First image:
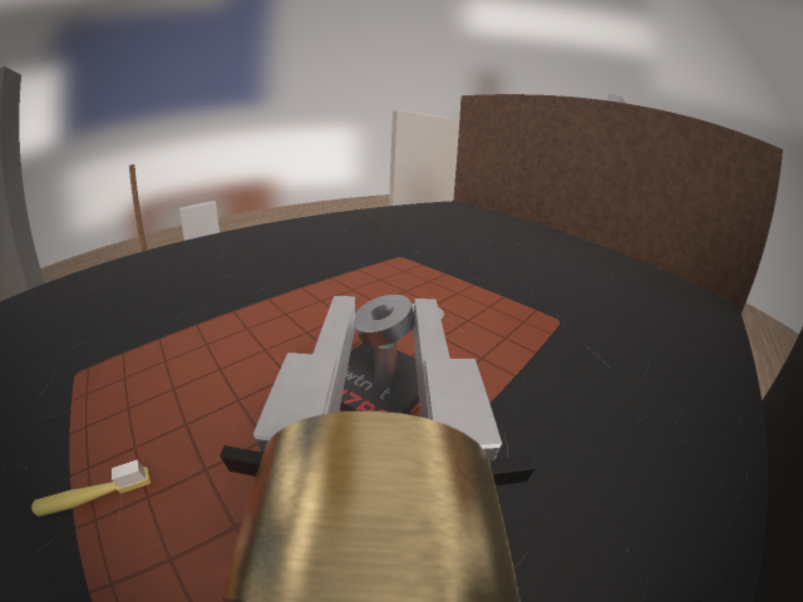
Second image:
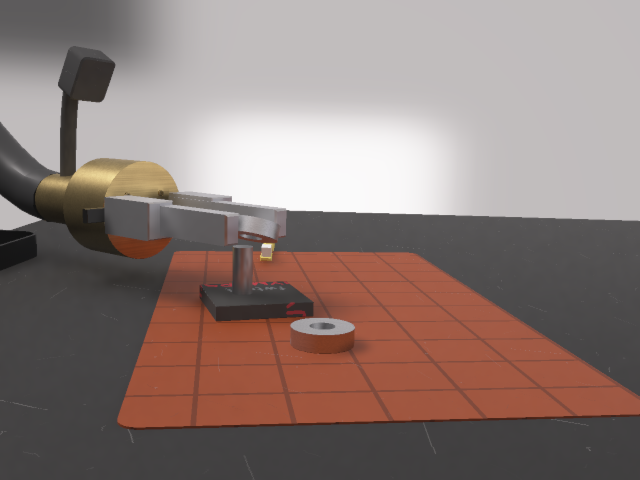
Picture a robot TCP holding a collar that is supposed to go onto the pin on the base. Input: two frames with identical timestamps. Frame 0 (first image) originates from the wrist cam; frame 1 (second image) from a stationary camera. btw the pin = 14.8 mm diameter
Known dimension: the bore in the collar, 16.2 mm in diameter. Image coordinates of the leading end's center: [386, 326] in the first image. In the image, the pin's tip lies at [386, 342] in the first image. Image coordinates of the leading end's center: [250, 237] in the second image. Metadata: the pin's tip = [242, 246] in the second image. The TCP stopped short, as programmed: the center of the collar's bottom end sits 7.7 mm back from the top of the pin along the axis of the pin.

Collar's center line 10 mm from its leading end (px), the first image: [382, 314]
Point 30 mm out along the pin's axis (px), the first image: [387, 301]
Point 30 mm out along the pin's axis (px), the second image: [243, 205]
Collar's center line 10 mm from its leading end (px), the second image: [253, 223]
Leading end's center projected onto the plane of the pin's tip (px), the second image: [250, 247]
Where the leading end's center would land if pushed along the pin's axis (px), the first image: [386, 335]
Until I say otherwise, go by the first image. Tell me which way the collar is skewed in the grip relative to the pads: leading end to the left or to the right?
Right
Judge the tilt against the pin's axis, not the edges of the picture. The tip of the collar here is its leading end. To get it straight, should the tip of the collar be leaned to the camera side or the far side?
Lean it 4° to the camera side.
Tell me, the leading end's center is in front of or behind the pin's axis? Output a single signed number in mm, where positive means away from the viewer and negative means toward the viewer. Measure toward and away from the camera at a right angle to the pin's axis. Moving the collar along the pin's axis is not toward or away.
7
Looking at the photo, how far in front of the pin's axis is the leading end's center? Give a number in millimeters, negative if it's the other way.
-7
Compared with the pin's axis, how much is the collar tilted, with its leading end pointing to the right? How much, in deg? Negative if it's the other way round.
19
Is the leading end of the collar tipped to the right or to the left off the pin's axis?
Right
